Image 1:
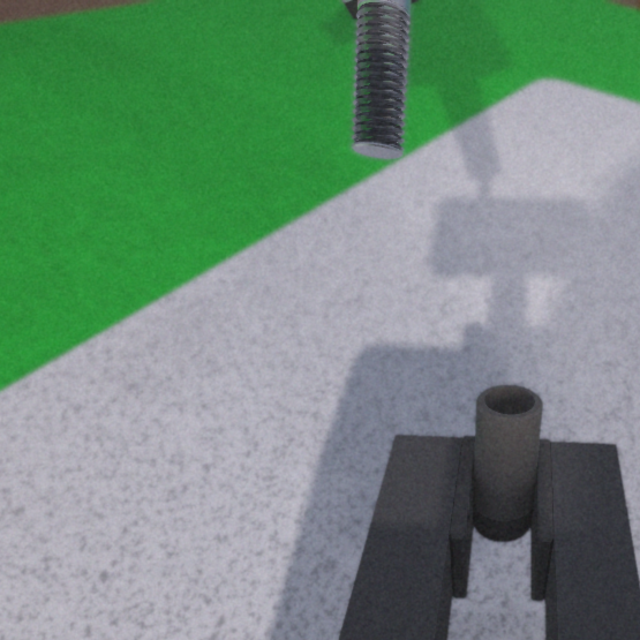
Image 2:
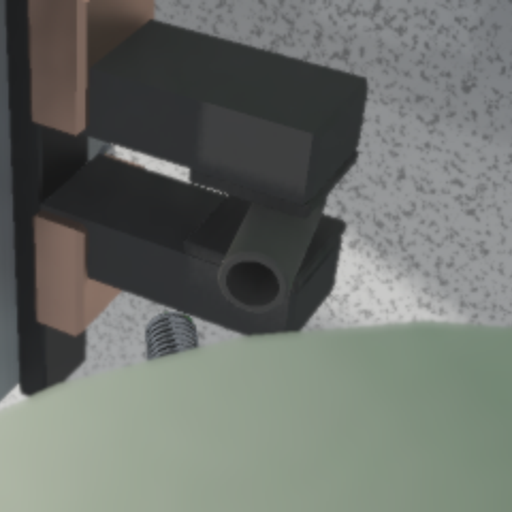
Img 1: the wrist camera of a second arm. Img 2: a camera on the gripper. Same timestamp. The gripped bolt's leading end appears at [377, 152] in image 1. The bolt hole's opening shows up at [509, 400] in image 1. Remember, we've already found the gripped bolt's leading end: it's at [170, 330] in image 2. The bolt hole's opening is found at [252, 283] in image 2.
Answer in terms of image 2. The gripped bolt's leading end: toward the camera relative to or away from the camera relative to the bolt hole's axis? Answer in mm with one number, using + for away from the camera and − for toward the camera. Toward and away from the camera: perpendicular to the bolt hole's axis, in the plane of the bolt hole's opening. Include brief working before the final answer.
Image 2: tip at [170, 330], bolt hole at [252, 283]
Image 1: tip at [377, 152], bolt hole at [509, 400]
Let g be the gap along the axis, d the offset away from image 2's camera, and s the offset to the right in image 2
s ≈ -6.6 mm
In image 2 it looks 8.3 mm out along the axis: 0.62 g + 0.79 d + 0.02 s = 8.3
In image 1 it looks 27.7 mm out along the axis: 0.84 g - 0.15 d + 0.52 s = 27.7
Solving: g = 34.2 mm, d = -16.1 mm
So: -16.1
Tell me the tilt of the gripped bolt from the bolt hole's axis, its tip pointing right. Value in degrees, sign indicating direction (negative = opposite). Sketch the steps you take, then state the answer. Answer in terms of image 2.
Tip at [170, 330]
10 mm back along its center line: [176, 389]
If it were straight, that would be at [142, 385]
The difference has a component of 32.8 px right
At about 9.28 px/mm, that's 32.8 / 9.28 = 3.5 mm
Its tail end leans asin(3.5 / 10) = 20° that way, so its tip points left
So: -20
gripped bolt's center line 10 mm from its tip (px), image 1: [381, 63]
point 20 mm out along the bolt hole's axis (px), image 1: [517, 272]
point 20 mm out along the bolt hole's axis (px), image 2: [211, 372]
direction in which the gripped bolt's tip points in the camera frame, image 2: [-0.01, -0.73, 0.68]
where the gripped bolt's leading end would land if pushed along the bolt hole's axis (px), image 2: [250, 173]
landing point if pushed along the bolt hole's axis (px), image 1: [391, 401]
